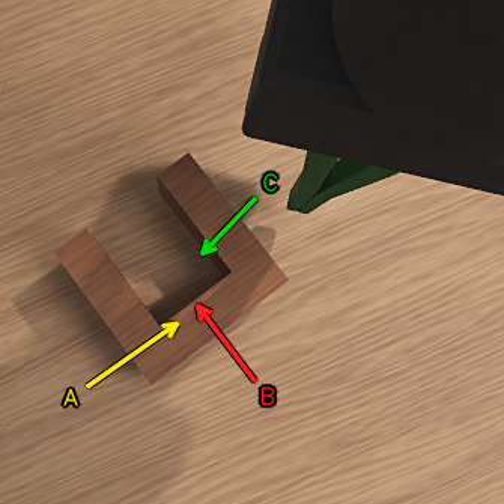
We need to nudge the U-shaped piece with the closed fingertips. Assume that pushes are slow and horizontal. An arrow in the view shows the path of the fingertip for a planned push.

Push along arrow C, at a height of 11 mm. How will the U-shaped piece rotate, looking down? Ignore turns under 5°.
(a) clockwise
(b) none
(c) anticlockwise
b
